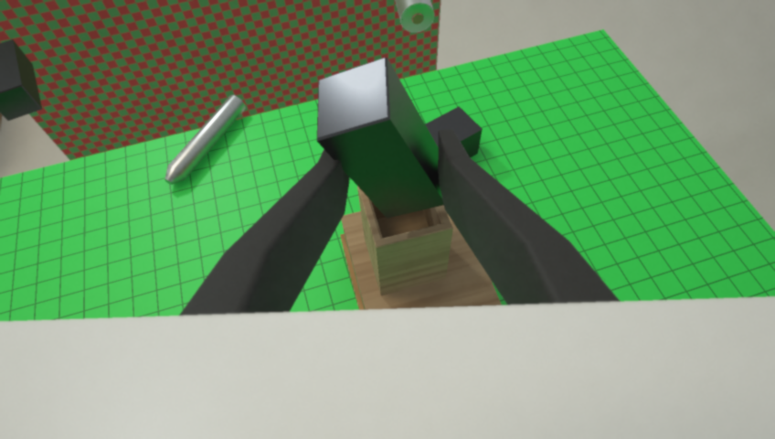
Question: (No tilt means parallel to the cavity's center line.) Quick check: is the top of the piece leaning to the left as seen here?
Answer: Yes.

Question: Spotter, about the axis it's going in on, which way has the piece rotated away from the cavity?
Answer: Clockwise

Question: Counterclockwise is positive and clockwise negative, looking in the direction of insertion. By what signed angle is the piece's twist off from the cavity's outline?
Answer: -14°

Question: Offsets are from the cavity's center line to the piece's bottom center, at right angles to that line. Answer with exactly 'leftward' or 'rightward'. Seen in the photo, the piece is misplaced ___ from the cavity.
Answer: rightward

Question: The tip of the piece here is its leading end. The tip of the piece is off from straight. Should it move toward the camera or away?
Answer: toward
